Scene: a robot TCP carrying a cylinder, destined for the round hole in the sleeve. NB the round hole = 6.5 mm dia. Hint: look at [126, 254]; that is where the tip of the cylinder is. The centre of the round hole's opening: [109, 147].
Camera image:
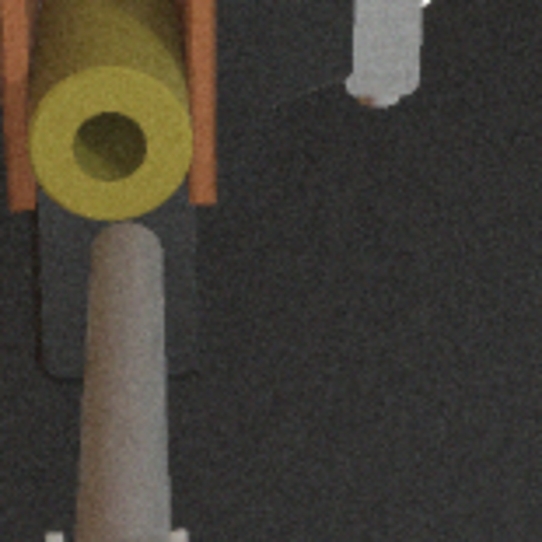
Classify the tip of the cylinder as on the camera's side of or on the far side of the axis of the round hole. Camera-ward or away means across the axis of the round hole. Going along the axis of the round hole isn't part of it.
Far side

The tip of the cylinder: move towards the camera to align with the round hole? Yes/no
Yes

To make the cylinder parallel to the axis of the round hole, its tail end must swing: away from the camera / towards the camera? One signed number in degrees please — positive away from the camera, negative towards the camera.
0

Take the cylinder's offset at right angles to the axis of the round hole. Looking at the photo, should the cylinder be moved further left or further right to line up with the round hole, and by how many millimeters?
Further left, 1.1 mm

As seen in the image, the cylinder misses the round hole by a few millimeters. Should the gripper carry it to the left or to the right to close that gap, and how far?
To the left, 1.1 mm
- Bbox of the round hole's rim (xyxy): [72, 112, 147, 181]
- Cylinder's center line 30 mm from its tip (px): [123, 455]
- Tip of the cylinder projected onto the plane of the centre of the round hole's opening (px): [123, 174]
